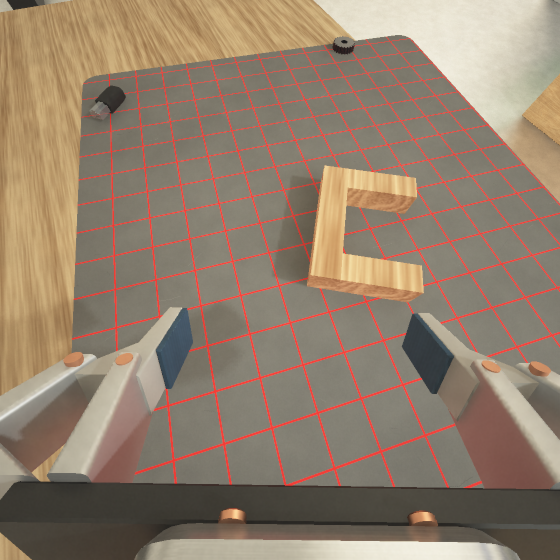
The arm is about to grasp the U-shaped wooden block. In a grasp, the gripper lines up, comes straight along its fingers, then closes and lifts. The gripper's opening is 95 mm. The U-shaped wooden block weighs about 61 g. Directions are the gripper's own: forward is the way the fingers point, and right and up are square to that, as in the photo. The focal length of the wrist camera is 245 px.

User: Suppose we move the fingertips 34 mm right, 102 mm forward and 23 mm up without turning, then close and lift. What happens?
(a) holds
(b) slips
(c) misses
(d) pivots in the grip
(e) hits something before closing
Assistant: a

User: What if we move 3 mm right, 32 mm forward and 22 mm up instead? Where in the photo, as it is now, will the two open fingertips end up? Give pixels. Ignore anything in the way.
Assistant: [210, 252] and [393, 257]

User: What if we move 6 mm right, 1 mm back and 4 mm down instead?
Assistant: [204, 335] and [419, 339]
